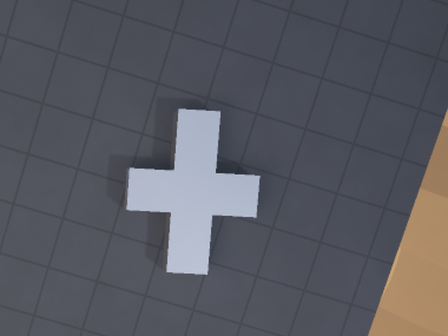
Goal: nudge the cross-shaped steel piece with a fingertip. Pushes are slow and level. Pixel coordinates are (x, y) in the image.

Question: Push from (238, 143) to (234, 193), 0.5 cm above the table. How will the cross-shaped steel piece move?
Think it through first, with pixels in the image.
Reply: In the image, it goes mostly down.
The center of mass is at (190, 192).
The push's line passes right of the center of mass.
Pushing down, right of the center of mass, turns it clockwise.
Answer: It slides, and turns clockwise by about 20° (seen from above).
